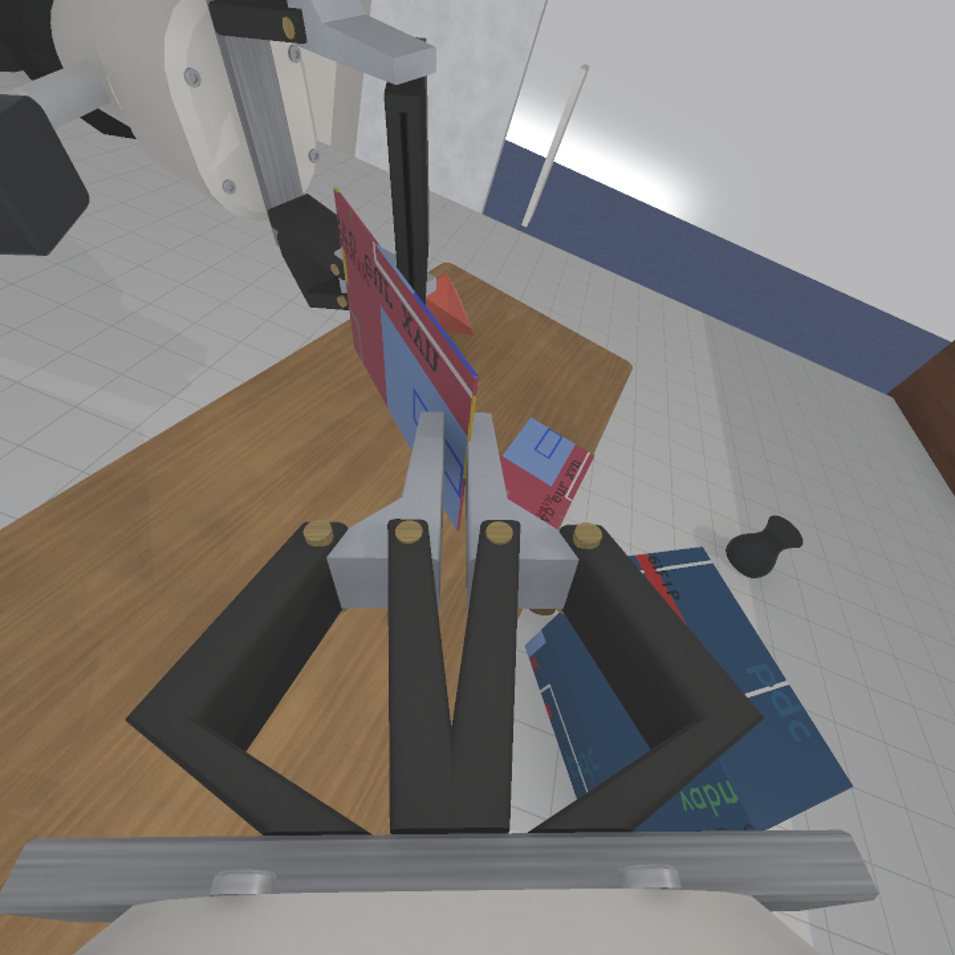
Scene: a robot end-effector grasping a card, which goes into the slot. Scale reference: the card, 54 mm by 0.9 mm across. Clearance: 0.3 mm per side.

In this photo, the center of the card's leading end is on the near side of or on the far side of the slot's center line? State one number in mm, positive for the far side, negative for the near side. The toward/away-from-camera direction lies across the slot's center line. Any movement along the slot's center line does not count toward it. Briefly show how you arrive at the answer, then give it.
Tip at (346,278), slot at (408,220)
Gap along the axis ≈ 7.4 mm
Pushed straight in, it lands at (349,265)
Its miss has a component of 60.0 px to the far side
Scale that way ≈ 2.94 px/mm
Offset = 60.0 / 2.94 = 20.4 mm
Final answer: +20.4
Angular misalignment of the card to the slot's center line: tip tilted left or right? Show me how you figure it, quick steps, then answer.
Tip at (346,278)
50 mm back along its center line: (405,373)
If it were straight, that would be at (321,389)
The difference has a component of 79.8 px right
At about 3.89 px/mm, that's 79.8 / 3.89 = 20.5 mm
Its rear end leans asin(20.5 / 50) = 24° that way, so its tip points left
Final answer: left
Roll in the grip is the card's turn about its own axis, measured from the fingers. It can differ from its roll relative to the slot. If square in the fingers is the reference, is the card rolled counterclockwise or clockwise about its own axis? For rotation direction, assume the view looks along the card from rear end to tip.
clockwise
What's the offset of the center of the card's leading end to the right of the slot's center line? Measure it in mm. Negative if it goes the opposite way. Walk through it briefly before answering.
Tip at (346,278), slot at (408,220)
Gap along the axis ≈ 7.4 mm
Pushed straight in, it lands at (349,265)
Its miss has a component of 50.7 px left
Scale that way ≈ 3.27 px/mm
Offset = 50.7 / 3.27 = 15.5 mm
Final answer: -15.5
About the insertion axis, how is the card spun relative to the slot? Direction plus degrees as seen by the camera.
CW 2°
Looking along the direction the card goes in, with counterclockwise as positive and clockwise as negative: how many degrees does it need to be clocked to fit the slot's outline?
2°
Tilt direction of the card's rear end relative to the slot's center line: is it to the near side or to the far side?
near side
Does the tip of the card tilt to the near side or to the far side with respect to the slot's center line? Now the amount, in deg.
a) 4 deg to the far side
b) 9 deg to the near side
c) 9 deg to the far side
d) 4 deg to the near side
c
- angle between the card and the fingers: 28 deg
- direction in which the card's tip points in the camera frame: [-0.45, -0.72, 0.52]
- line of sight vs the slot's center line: 27 deg
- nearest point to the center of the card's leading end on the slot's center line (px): (406,232)
